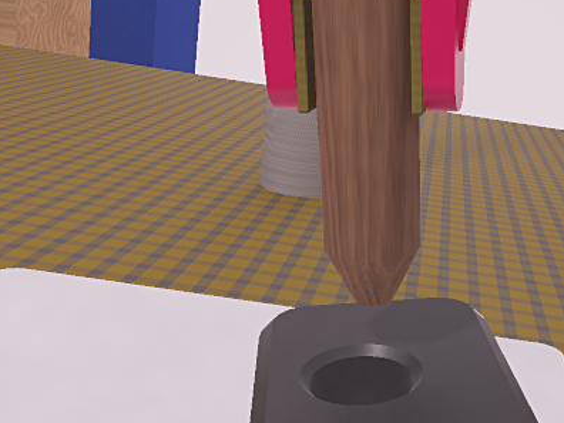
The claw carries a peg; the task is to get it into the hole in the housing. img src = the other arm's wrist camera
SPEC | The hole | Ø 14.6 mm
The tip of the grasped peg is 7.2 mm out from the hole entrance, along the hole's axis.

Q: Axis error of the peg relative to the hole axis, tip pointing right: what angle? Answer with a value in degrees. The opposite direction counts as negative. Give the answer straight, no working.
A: 0.0
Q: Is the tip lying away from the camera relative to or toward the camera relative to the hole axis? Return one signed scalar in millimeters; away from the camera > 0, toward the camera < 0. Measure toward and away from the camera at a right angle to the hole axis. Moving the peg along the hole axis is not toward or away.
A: +8.9
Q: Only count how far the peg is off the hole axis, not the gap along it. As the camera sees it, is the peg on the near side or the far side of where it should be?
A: the far side
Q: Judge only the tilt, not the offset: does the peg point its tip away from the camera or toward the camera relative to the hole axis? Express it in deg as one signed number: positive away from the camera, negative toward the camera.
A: 0.0
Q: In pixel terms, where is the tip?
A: [373, 297]
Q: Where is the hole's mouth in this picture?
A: [361, 372]
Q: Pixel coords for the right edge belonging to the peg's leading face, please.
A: [393, 297]
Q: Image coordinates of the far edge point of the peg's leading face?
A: [373, 290]
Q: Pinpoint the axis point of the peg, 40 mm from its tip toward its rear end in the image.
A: [365, 19]
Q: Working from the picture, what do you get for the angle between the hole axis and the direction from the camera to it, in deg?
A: 61.5°
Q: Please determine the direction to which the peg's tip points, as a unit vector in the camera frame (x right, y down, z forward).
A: [0.02, 0.96, 0.28]
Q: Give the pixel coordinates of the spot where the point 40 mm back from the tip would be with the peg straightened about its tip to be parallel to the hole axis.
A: [365, 19]
